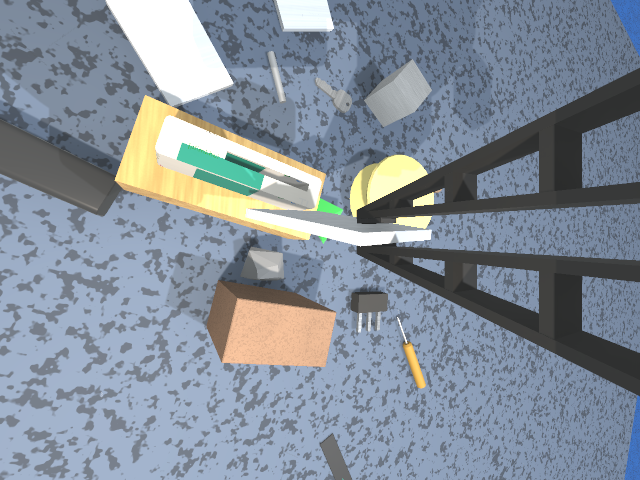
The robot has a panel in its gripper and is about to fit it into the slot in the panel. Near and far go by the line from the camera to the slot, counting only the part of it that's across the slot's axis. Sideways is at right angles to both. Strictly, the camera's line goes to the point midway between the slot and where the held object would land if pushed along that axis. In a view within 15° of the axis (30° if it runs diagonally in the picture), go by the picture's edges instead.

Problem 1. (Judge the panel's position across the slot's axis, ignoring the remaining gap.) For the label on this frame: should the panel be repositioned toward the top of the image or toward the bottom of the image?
Top

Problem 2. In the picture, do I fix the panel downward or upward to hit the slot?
Fix it upward in the picture.

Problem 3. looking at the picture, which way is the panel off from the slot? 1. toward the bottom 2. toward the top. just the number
1

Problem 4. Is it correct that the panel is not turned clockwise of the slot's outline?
Yes

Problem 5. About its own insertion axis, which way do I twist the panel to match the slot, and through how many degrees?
Clockwise, through 16 degrees.

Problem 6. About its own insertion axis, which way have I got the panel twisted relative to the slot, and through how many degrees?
Counterclockwise, through 16 degrees.

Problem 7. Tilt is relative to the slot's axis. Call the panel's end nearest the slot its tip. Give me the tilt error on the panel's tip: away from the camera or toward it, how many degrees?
Toward the camera, 12°

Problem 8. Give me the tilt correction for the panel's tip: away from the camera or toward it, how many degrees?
Away from the camera, 12°

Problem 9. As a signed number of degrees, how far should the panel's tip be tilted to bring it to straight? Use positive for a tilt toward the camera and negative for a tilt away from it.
-12°

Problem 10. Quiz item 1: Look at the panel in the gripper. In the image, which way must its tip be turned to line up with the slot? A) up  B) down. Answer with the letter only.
B

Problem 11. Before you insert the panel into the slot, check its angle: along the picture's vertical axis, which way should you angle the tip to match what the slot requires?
Down

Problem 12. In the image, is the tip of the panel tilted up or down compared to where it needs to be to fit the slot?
up
